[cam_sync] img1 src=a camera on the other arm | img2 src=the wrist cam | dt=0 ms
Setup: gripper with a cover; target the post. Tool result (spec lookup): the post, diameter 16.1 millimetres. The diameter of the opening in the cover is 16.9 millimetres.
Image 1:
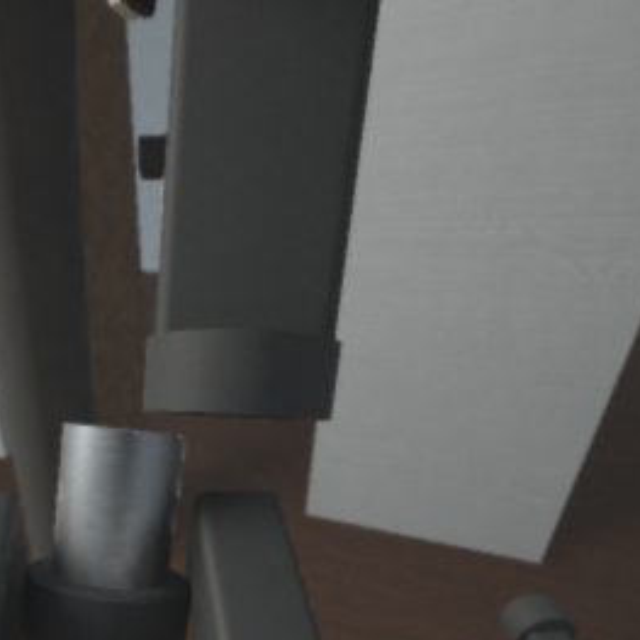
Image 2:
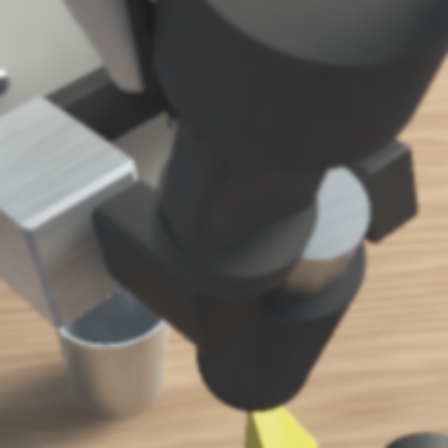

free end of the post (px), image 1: (125,430)
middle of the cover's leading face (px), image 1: (234,417)
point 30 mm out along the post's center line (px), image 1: (154,167)
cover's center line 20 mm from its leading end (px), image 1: (251,233)
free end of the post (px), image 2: (315,207)
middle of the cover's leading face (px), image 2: (229,225)
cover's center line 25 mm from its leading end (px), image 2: (257,143)
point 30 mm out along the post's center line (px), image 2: (353,117)
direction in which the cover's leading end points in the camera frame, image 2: [-0.19, 0.48, 0.86]
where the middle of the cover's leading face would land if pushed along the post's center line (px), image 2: (227,232)
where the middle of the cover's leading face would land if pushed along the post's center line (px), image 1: (230,441)
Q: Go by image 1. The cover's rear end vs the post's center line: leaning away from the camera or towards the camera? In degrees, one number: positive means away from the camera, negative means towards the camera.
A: -1
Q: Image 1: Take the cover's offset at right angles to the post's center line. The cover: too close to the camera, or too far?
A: Too close
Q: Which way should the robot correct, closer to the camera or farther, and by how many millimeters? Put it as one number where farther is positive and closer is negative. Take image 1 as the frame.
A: +3 mm
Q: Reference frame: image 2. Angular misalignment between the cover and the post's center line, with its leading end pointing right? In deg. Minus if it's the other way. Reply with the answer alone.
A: -2
